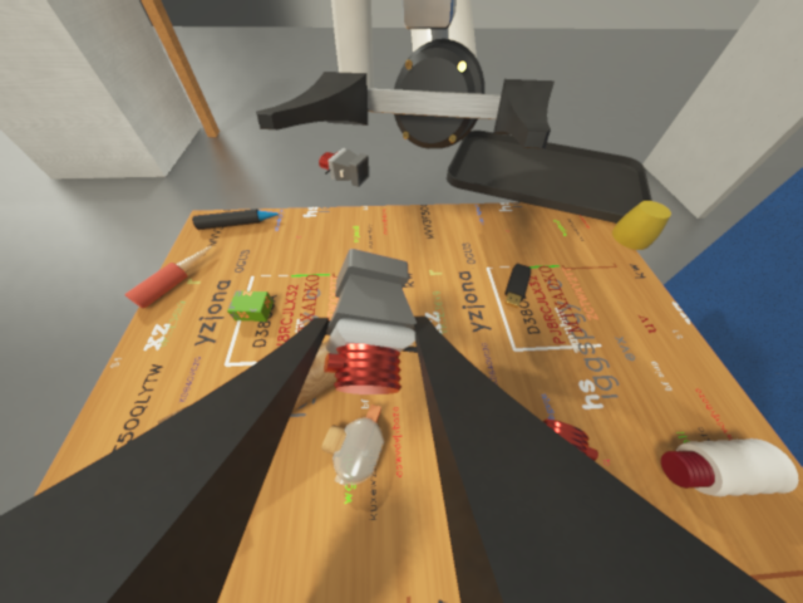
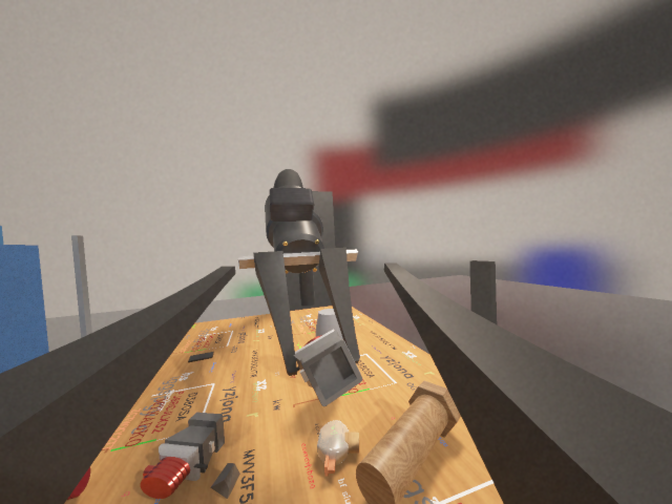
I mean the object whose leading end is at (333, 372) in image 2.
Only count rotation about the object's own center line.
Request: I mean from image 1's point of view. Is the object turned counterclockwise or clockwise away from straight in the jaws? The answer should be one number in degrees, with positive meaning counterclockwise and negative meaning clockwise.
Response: -22

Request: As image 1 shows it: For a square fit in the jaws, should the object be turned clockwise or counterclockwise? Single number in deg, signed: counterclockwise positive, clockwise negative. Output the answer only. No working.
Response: 22

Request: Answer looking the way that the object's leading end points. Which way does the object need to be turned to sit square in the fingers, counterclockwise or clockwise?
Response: counterclockwise
